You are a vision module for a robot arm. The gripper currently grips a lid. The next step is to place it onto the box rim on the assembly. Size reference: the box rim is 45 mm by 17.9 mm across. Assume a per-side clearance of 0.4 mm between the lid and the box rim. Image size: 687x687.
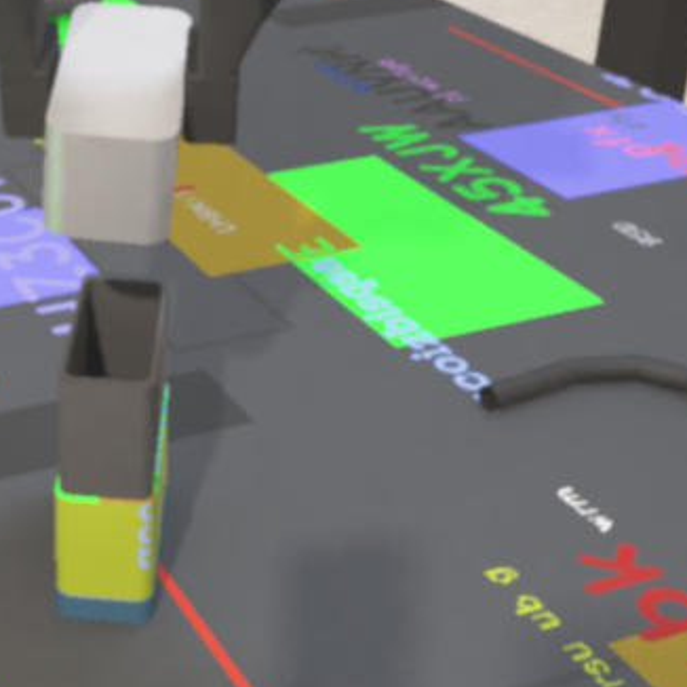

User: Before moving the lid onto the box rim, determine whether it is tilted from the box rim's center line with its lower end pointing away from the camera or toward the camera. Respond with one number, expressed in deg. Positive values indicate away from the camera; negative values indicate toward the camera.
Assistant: 9

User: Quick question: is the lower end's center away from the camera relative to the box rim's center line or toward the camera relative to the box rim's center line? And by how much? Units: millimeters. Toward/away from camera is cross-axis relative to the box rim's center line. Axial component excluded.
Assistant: Toward, 3 mm

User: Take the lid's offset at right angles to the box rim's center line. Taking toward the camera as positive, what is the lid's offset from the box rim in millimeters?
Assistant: 3 mm

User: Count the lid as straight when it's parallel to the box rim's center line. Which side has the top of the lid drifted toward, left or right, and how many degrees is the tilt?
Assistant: Right, 3°

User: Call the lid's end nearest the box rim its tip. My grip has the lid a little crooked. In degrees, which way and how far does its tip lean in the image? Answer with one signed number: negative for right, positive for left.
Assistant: 3°
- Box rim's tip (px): (116, 326)
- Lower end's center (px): (115, 166)
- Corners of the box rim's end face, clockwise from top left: (83, 271), (169, 276), (154, 389), (56, 383)
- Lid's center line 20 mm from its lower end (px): (122, 69)
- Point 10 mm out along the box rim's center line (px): (117, 280)
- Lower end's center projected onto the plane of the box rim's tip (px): (114, 333)
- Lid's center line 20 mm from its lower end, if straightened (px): (117, 62)
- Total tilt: 9°
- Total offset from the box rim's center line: 3 mm
